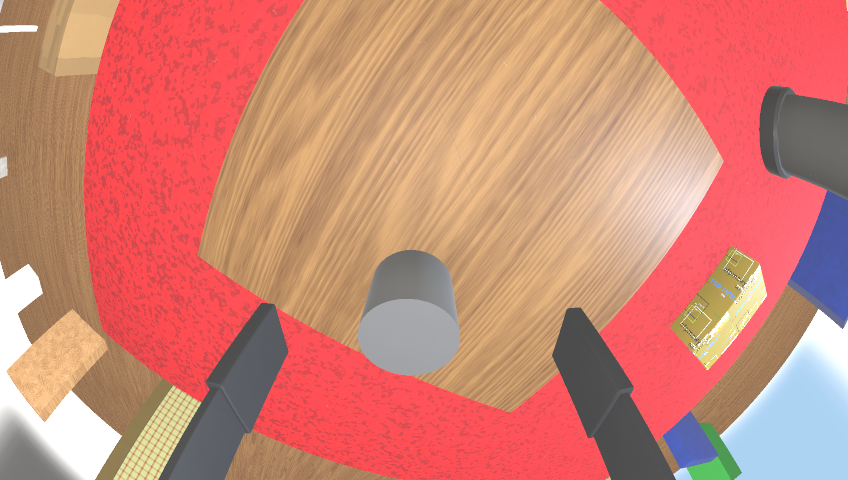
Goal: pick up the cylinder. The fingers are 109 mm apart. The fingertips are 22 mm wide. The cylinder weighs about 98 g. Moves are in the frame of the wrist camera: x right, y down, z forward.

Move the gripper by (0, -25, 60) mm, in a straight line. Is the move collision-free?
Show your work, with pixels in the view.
Path of the gripper's tip: (420, 337) to (421, 260)
Height above the table: 82 mm to 17 mm
Nothing is in the way.
Answer: Yes

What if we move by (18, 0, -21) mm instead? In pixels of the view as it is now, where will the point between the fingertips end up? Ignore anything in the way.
(477, 357)

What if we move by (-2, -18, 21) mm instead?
(415, 283)

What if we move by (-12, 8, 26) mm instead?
(394, 336)

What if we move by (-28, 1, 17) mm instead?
(356, 325)
